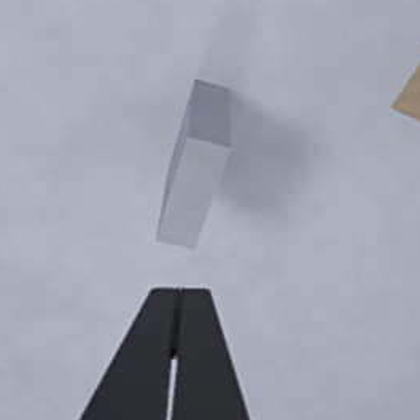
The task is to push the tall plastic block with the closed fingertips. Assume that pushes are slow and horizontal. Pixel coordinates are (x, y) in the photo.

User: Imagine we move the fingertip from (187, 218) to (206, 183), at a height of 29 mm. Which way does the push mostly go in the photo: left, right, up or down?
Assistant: up

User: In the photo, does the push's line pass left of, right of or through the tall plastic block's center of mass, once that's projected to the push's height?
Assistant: Right of it

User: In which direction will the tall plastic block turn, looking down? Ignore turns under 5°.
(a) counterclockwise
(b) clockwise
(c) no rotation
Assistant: a
